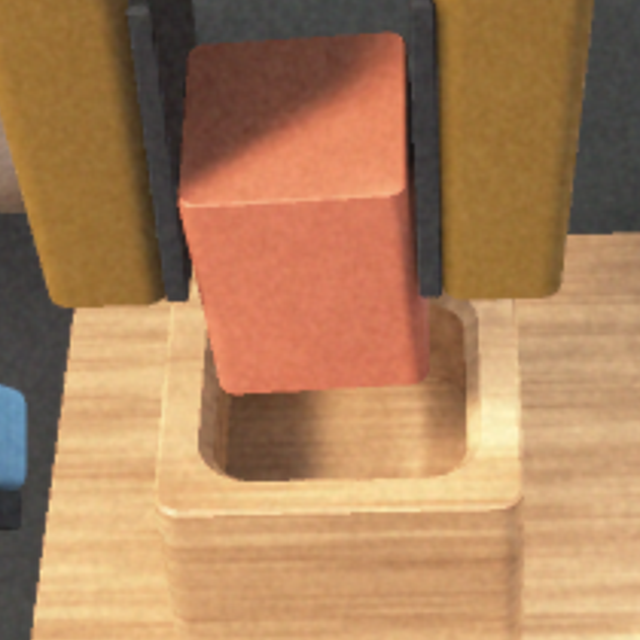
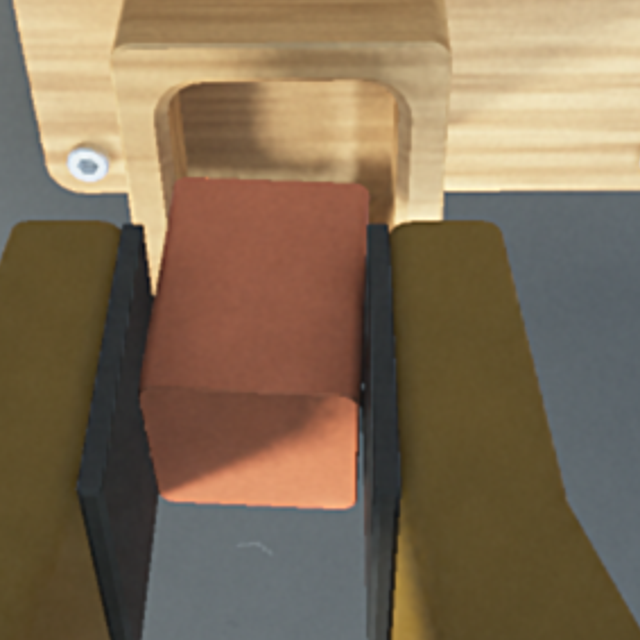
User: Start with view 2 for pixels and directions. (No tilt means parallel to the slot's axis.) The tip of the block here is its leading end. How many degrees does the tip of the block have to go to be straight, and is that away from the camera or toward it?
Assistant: 8°, away from the camera
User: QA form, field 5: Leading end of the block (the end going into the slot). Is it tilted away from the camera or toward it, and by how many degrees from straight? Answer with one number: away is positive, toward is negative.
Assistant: -8°
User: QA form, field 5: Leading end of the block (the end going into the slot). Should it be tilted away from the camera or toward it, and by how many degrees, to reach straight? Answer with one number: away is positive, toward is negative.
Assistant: 8°
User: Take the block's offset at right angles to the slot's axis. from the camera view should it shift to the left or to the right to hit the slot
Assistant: to the right
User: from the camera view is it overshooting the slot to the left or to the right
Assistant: to the left
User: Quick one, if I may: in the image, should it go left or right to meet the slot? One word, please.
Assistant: right
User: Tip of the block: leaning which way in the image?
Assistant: Right
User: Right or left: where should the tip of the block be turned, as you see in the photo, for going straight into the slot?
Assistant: left
